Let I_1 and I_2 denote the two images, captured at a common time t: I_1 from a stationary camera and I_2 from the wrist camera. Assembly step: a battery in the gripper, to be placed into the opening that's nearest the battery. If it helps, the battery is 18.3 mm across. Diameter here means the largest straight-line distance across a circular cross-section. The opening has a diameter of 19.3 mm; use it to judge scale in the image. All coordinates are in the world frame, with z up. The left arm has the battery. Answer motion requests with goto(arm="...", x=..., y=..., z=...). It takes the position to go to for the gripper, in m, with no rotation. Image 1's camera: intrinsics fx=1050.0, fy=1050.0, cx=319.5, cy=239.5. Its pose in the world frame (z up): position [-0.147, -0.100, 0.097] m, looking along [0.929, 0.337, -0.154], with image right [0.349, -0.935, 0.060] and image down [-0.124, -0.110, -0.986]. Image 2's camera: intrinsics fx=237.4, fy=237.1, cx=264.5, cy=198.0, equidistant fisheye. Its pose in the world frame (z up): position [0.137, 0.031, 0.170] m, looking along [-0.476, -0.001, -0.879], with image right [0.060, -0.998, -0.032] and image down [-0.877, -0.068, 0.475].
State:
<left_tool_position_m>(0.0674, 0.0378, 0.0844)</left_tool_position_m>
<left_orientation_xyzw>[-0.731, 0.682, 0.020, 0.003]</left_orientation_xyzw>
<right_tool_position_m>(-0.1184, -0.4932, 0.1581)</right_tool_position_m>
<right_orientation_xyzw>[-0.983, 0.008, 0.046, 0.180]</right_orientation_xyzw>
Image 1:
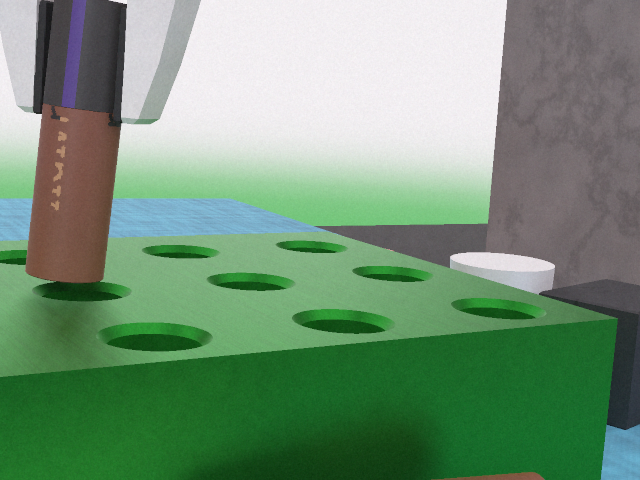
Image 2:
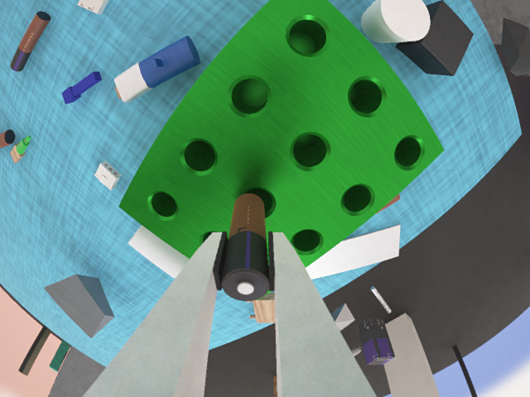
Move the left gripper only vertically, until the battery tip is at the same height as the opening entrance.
goto(arm="left", x=0.0674, y=0.0378, z=0.0813)
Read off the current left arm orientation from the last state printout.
[-0.731, 0.682, 0.020, 0.003]
